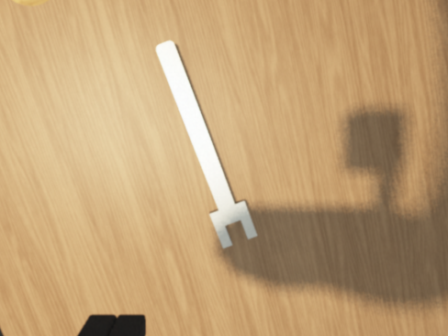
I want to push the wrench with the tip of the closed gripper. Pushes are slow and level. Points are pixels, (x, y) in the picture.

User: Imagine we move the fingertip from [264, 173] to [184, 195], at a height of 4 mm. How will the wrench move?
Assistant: It slides, and turns clockwise by about 30° (seen from above).

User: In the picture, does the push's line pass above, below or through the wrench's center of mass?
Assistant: Below it

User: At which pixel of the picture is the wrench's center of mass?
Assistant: [207, 157]

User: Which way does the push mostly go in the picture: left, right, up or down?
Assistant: left
